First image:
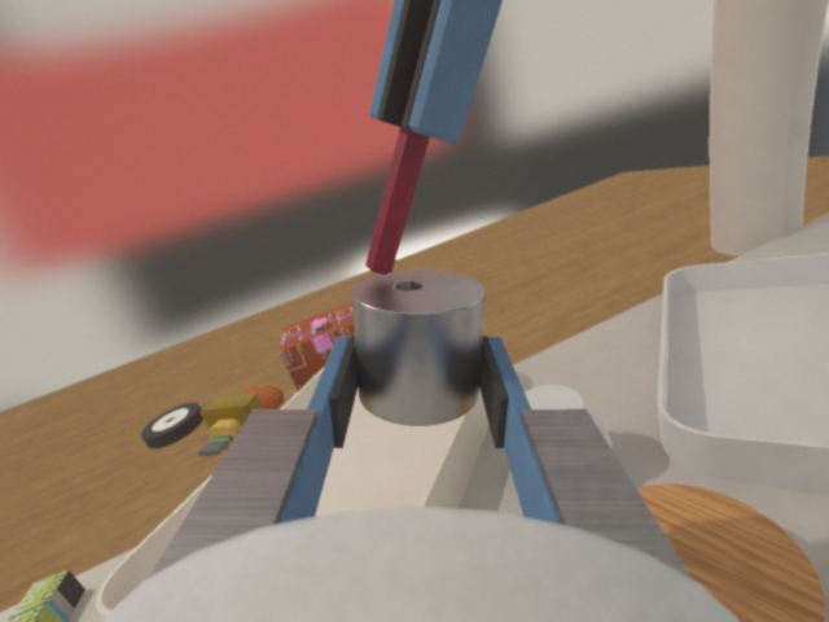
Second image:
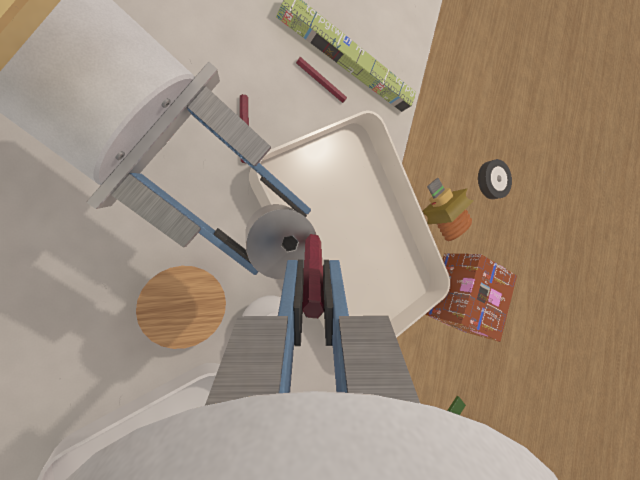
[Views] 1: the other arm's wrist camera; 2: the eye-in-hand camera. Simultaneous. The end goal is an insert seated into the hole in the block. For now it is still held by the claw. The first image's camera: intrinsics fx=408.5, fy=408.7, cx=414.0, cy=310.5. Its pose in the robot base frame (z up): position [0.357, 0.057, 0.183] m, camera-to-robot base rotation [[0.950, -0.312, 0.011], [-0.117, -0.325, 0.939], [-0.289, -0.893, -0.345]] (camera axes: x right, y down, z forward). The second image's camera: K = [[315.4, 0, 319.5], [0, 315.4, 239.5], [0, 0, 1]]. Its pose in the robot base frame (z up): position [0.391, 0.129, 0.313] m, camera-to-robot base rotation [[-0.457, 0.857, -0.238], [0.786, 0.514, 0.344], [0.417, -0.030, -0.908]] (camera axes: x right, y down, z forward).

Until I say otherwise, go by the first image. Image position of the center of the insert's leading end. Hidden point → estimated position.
(378, 270)
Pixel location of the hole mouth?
(408, 285)
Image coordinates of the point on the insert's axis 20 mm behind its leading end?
(394, 209)
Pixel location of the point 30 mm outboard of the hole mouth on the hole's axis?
(407, 182)
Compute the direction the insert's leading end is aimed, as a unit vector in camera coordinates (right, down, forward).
[-0.28, 0.88, 0.38]
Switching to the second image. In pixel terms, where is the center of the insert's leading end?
(313, 240)
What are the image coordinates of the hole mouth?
(289, 243)
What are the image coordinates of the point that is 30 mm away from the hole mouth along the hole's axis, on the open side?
(299, 256)
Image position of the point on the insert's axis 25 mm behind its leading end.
(313, 260)
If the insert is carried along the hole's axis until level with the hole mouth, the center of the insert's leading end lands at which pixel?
(312, 239)
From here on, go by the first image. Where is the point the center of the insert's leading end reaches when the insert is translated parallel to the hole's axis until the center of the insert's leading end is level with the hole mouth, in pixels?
(378, 278)
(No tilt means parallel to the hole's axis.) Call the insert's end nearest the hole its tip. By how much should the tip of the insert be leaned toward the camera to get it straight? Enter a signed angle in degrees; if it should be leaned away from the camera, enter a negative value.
3°
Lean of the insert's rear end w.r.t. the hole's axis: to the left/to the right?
right
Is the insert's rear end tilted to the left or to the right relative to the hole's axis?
right
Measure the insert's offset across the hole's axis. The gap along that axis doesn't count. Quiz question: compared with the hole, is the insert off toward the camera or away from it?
Away from it
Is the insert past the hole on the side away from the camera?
Yes
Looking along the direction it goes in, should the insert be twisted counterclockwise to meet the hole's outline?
Yes.
